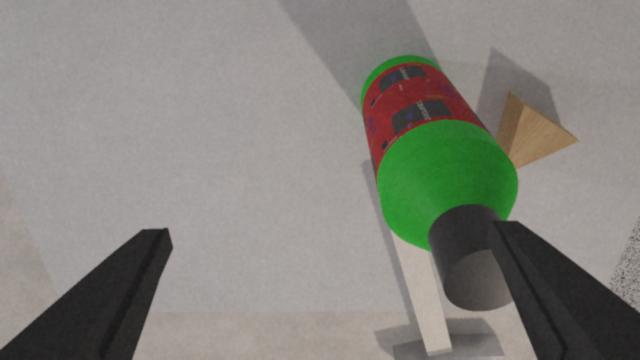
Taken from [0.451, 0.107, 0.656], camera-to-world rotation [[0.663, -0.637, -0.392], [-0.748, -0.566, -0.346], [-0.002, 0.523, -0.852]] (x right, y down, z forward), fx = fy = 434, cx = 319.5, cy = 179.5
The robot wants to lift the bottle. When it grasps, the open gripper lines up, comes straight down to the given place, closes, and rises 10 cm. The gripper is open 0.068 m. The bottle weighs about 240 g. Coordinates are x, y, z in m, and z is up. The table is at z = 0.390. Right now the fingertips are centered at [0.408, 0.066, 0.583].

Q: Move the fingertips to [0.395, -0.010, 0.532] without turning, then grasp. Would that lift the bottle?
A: No
